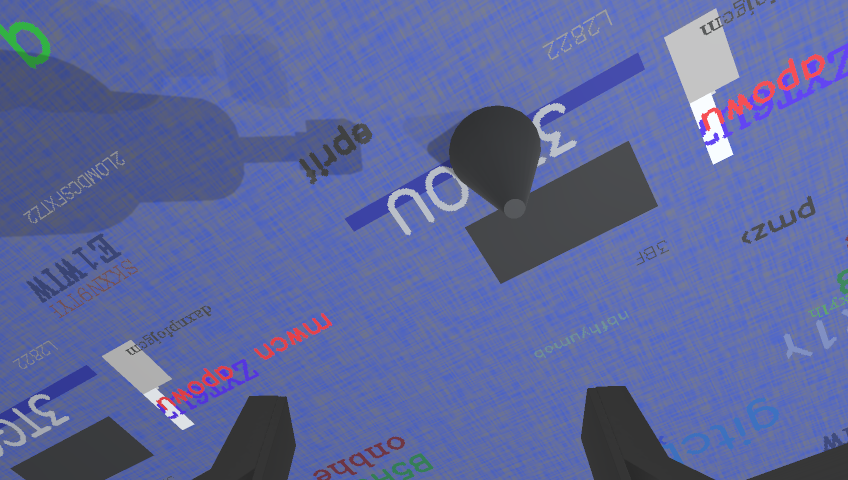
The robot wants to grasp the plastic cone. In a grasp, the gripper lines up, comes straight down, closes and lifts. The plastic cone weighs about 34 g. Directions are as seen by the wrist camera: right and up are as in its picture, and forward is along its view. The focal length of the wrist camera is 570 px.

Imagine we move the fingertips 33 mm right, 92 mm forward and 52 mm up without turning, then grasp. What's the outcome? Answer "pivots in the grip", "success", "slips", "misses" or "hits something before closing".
success
